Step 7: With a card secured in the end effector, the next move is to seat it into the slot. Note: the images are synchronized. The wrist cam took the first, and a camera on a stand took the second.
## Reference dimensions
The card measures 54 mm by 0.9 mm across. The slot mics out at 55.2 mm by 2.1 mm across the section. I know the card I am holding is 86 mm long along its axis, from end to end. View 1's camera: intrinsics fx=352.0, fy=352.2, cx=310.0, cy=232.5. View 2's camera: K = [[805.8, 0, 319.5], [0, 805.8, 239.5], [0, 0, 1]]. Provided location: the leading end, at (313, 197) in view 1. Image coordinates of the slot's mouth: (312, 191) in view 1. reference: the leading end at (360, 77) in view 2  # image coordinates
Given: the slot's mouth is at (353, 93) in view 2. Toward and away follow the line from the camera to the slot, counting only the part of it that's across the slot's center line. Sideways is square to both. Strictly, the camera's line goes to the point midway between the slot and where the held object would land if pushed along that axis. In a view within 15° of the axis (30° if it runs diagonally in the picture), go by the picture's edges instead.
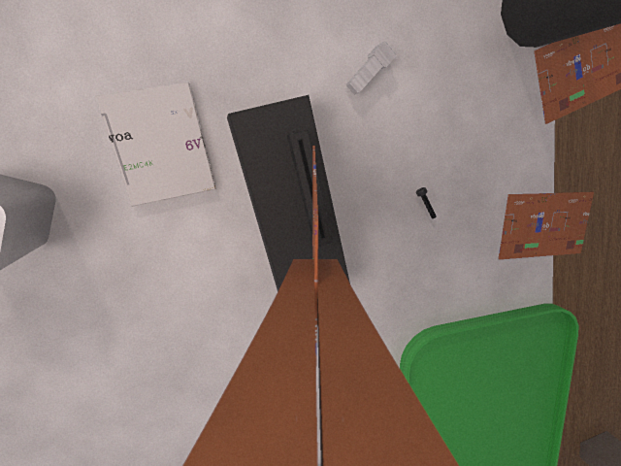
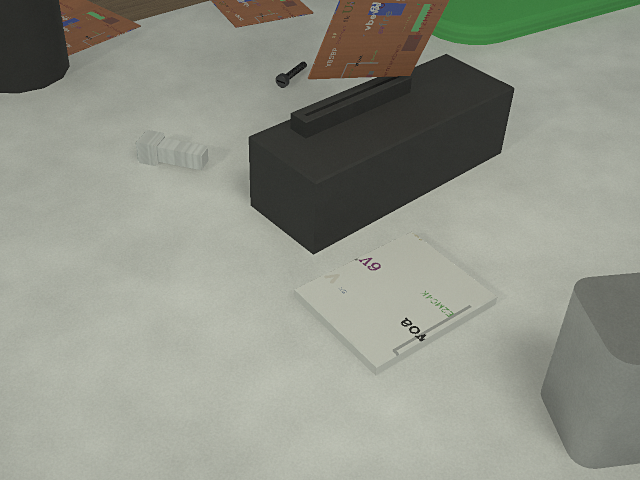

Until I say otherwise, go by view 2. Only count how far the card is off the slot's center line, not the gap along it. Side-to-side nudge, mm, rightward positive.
-3 mm
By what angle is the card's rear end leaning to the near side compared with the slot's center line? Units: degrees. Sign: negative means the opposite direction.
+5
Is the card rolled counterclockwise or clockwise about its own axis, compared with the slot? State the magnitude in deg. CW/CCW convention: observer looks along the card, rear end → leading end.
Clockwise, 12°
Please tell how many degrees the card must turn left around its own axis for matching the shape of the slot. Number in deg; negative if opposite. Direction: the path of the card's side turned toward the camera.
-12
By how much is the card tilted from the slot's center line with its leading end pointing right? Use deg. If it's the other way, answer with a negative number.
-18
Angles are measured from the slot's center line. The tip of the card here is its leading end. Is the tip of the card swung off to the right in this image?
No.
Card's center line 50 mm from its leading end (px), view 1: (314, 244)
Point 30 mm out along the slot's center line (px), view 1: (328, 200)
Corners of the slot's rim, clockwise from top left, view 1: (298, 141), (302, 140), (325, 237), (321, 238)
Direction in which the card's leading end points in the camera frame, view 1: [0.00, -0.46, 0.89]
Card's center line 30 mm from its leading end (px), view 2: (387, 18)
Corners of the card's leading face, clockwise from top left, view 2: (310, 78), (406, 74), (407, 76), (311, 79)
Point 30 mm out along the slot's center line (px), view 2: (358, 29)
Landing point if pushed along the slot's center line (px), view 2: (359, 94)
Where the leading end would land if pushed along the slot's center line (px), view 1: (309, 195)
